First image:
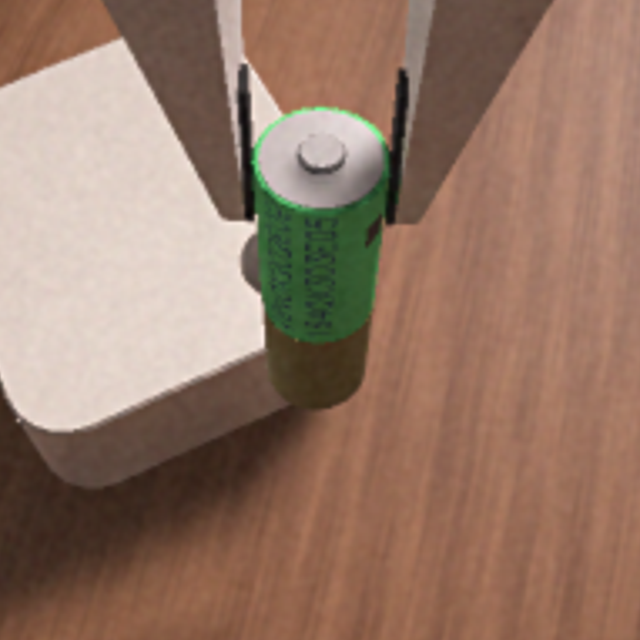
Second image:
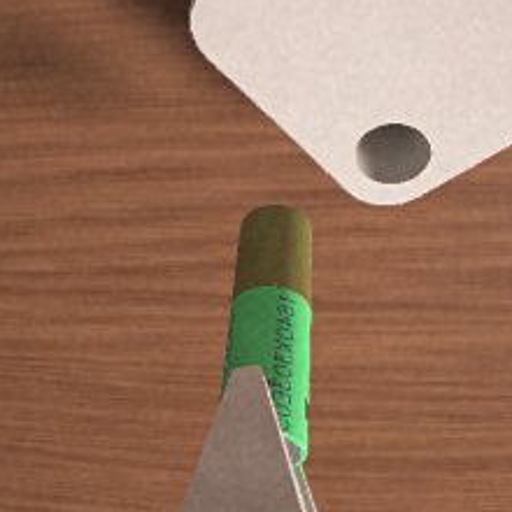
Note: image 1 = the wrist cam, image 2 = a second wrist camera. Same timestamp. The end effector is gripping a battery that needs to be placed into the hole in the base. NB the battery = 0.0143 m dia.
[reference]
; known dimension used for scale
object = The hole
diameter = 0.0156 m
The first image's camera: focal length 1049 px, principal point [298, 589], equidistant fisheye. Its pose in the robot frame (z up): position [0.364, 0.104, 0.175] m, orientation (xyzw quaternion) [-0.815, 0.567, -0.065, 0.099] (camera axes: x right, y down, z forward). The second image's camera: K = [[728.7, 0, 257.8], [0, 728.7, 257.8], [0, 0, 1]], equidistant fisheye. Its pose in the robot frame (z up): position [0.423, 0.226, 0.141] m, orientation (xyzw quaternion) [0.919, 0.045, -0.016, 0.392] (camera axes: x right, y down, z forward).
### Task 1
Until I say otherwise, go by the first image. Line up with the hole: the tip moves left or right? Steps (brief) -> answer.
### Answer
Tip at [316, 366], hole at [286, 260]
Gap along the axis ≈ 11.4 mm
Pushed straight in, it lands at [315, 398]
Its miss has a component of 28.0 px right
Scale that way ≈ 6.28 px/mm
Offset = 28.0 / 6.28 = 4.5 mm
So: Left
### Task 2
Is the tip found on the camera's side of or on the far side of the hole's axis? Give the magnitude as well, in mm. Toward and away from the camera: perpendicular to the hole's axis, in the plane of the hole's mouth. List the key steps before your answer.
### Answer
The first image: tip at [316, 366], hole at [286, 260]
The second image: tip at [276, 230], hole at [393, 154]
Let g be the gap along the axis, d the offset away from the first image's camera, and s the offset to the right in the first image
s ≈ 4.5 mm
In the first image it looks -15.5 mm out along the axis: 0.52 g + 0.85 d - 0.02 s = -15.5
In the second image it looks 12.0 mm out along the axis: 0.62 g - 0.06 d + 0.78 s = 12.0
Solving: g = 11.3 mm, d = -25.0 mm
So: 25.0 mm to the camera's side
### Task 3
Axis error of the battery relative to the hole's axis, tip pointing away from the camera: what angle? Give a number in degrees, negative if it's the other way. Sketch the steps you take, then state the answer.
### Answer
Tip at [316, 366]
50 mm back along its center line: [321, 157]
If it were straight, that would be at [321, 157]
The difference has a component of 0.0 px towards the camera
At about 7.58 px/mm, that's 0.0 / 7.58 = 0.0 mm
Its rear end leans asin(0.0 / 50) = 0° that way
So: 0
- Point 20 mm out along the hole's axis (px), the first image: [284, 191]
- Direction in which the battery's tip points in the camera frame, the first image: [0.01, 0.24, 0.97]
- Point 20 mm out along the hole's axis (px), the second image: [400, 222]
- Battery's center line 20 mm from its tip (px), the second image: [270, 306]
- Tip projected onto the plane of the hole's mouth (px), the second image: [278, 192]
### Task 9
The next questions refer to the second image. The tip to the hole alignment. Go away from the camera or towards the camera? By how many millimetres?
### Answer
9.5 mm towards
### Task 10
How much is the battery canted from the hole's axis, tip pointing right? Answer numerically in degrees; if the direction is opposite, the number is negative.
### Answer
0
